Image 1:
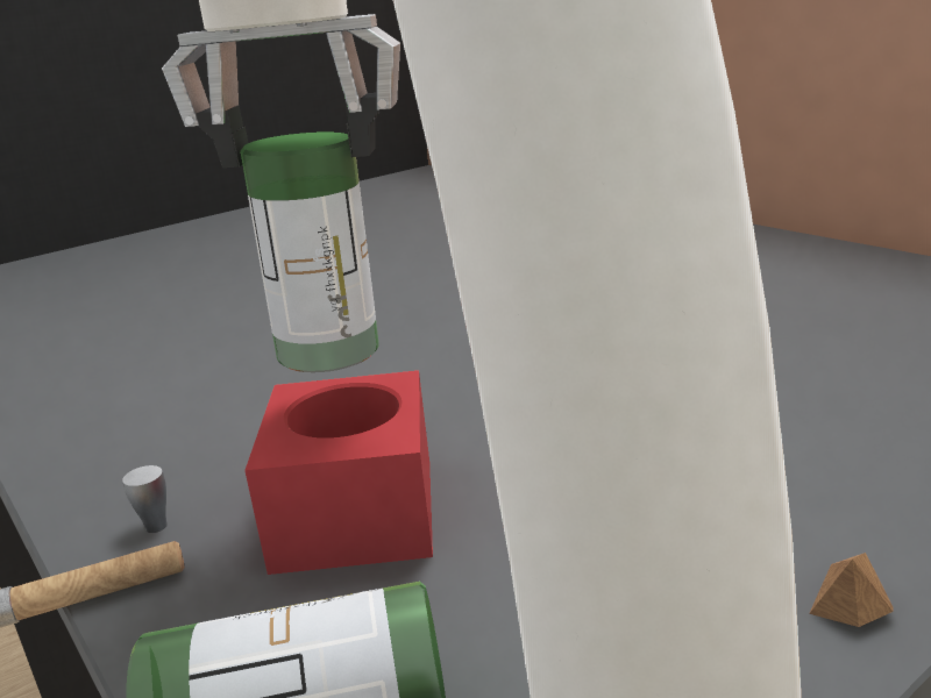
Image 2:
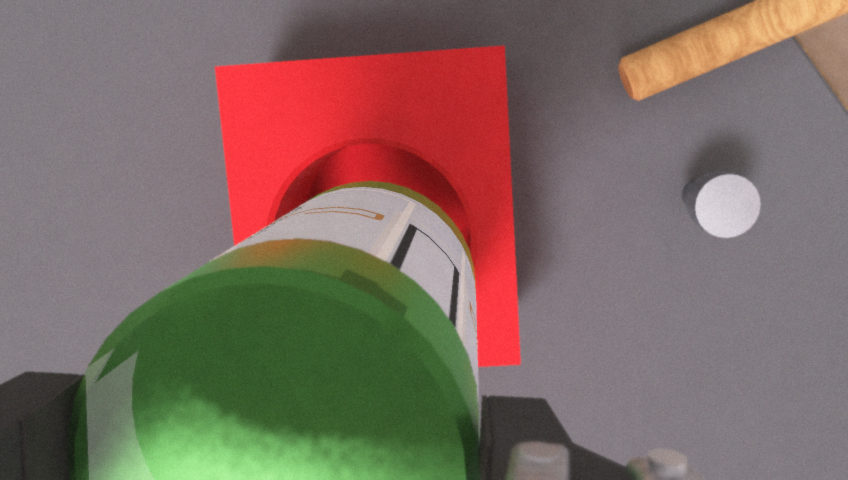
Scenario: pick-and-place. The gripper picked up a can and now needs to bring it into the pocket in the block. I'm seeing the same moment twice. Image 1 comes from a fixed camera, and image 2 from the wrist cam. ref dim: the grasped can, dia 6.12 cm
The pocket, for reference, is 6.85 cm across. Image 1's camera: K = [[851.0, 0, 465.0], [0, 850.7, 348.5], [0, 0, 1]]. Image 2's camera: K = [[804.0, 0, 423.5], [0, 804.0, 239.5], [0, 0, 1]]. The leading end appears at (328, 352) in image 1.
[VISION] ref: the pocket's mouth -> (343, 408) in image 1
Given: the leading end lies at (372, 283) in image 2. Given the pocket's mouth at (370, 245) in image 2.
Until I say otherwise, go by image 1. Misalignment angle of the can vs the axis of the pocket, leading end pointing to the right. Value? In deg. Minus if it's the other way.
-1
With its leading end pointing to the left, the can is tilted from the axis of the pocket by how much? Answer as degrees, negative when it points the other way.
1
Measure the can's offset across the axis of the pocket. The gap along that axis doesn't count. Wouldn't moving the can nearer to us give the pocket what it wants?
Yes
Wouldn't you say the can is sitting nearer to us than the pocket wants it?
No
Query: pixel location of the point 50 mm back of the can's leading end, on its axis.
(316, 273)
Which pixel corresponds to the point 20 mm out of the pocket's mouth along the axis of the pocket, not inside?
(338, 379)
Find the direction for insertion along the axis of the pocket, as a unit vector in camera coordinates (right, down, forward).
[0.09, 0.91, 0.39]
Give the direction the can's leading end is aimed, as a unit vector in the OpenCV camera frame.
[0.07, 0.92, 0.39]
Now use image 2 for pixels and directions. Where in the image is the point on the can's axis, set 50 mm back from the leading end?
(346, 330)
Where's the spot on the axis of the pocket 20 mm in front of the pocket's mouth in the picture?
(363, 256)
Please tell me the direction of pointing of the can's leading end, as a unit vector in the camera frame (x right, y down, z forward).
[0.06, -0.17, 0.98]
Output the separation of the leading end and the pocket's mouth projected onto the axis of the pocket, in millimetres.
36 mm
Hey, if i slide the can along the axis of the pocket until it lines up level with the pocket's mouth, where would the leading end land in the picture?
(383, 259)
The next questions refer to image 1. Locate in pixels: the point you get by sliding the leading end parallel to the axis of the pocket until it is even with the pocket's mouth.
(337, 405)
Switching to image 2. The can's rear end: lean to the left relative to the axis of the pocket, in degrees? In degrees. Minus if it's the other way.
1
